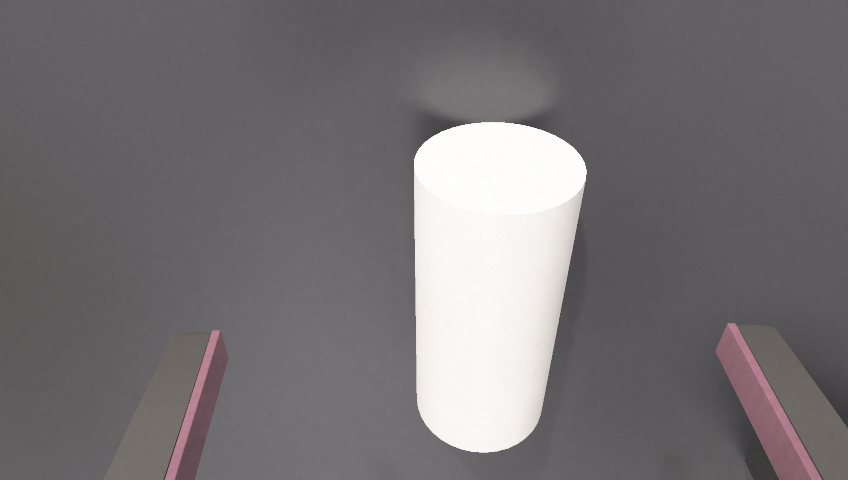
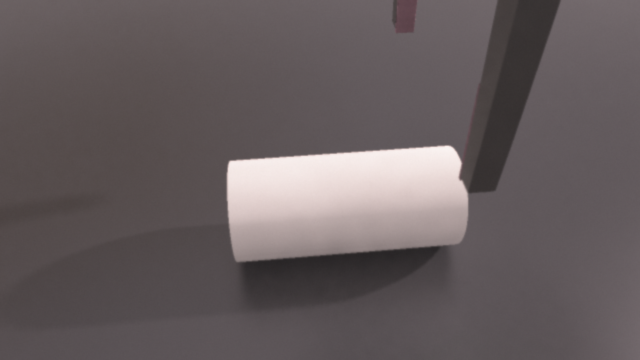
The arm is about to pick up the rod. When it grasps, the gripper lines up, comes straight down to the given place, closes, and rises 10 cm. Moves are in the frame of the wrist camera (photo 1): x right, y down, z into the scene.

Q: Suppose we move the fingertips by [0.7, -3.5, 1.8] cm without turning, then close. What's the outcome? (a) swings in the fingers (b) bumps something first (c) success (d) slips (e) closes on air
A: e

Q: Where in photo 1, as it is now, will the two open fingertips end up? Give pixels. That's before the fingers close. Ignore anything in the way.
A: [292, 139] and [709, 136]

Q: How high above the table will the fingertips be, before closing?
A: 1.7 cm
